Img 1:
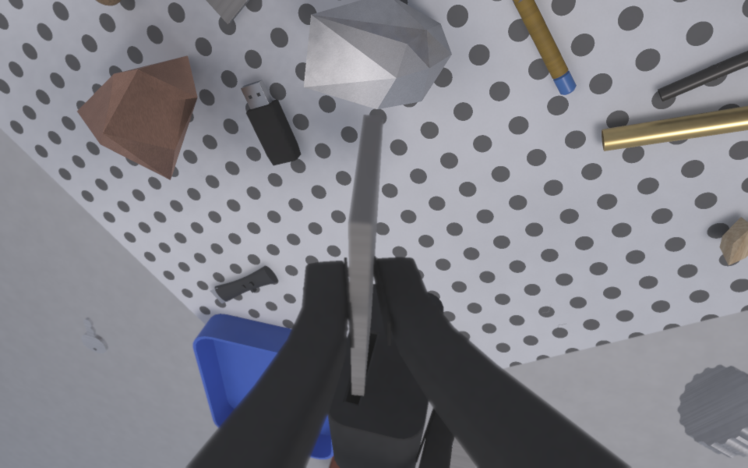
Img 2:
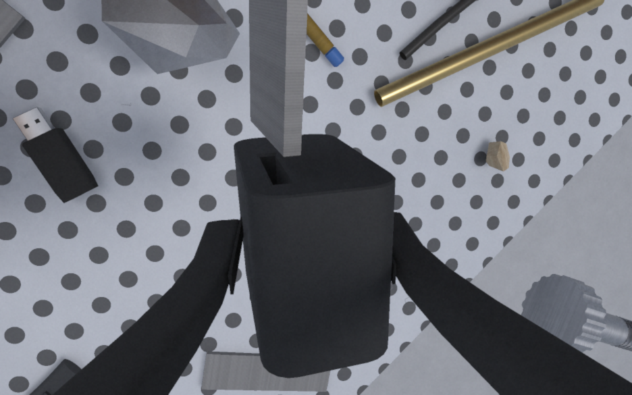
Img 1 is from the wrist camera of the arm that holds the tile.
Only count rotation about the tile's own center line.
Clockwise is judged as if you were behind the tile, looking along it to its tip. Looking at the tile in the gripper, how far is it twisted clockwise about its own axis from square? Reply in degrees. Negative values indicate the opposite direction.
+10

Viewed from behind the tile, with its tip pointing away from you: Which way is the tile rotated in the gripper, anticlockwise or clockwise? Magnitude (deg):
Clockwise, 10°
